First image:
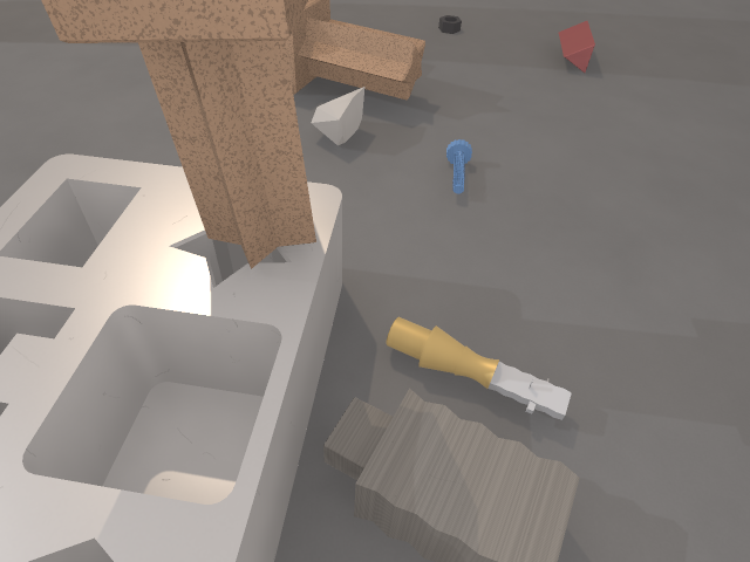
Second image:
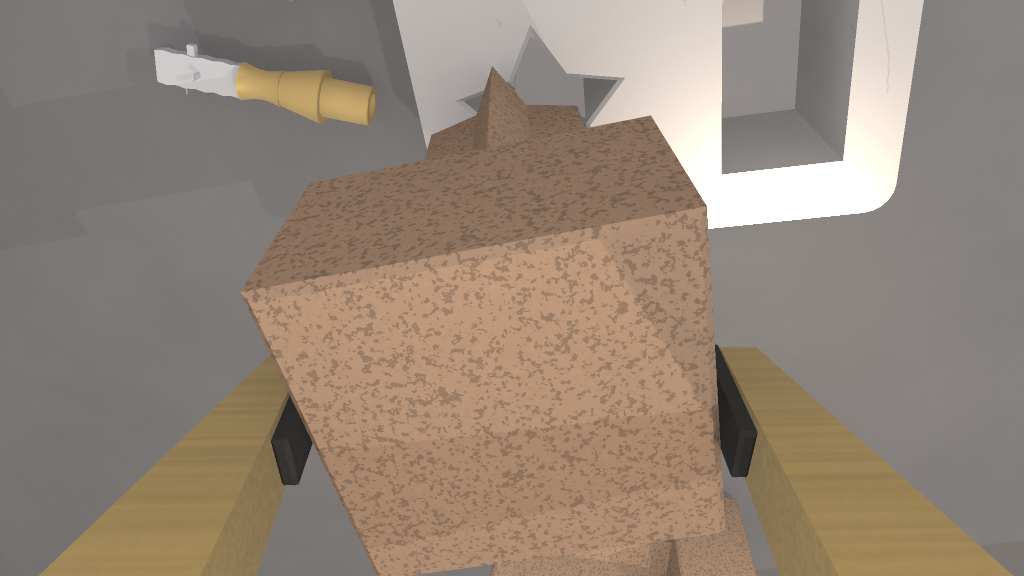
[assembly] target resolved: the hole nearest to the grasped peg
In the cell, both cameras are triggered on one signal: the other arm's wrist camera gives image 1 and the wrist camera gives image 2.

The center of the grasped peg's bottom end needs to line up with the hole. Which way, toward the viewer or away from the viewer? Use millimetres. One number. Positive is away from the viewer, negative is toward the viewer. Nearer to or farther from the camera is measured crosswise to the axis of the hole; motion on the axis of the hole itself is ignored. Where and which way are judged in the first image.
-1
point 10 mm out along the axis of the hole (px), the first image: (231, 217)
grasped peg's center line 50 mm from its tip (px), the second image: (509, 227)
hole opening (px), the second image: (542, 116)
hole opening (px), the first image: (236, 240)
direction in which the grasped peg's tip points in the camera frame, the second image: [-0.01, -0.52, 0.86]
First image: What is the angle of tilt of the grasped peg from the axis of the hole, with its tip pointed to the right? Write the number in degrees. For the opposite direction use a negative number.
4
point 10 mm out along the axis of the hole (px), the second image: (541, 129)
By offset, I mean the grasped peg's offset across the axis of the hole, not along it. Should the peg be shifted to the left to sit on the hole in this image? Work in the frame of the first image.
Yes
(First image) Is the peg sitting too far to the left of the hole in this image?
No
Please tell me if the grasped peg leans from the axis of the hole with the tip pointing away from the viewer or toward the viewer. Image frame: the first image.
toward
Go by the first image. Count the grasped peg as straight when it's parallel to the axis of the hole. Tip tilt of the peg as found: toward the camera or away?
As found, the tip is tilted 2° toward the camera.
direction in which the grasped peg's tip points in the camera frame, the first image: [0.06, 0.70, 0.72]
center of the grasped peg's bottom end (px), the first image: (266, 230)
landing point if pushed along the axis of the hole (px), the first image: (267, 234)
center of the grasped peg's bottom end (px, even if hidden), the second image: (508, 141)
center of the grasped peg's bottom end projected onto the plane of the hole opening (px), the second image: (508, 139)
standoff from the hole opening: 2 mm
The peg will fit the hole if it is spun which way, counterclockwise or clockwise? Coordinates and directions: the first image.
clockwise
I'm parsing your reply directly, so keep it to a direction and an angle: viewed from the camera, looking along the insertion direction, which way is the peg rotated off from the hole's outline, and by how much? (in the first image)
counterclockwise 3°
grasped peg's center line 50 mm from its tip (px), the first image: (233, 94)
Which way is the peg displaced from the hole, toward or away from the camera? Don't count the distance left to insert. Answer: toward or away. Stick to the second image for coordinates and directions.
away
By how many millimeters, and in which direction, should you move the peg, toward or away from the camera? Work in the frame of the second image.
8 mm toward the camera
